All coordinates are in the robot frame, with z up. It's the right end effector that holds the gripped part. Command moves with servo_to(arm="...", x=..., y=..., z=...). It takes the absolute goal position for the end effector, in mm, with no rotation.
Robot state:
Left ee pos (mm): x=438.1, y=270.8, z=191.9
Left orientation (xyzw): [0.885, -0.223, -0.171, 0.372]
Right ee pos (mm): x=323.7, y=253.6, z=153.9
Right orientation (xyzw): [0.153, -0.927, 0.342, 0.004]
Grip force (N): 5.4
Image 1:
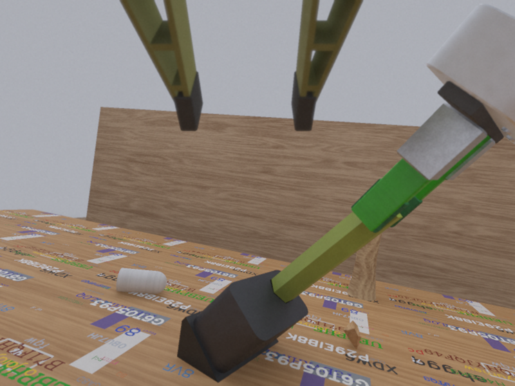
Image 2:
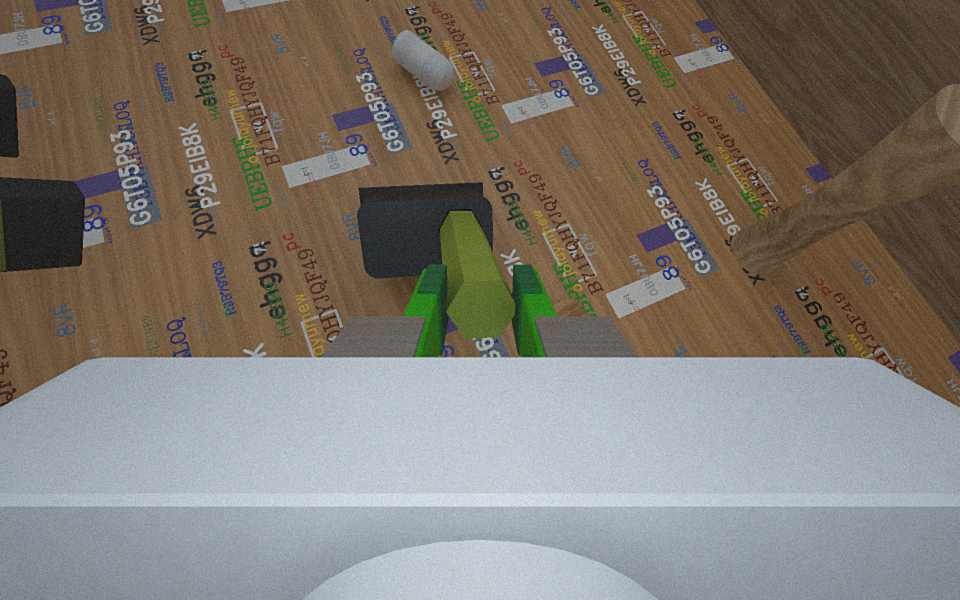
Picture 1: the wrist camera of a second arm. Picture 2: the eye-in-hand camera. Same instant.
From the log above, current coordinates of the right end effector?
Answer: x=323.7, y=253.6, z=153.9
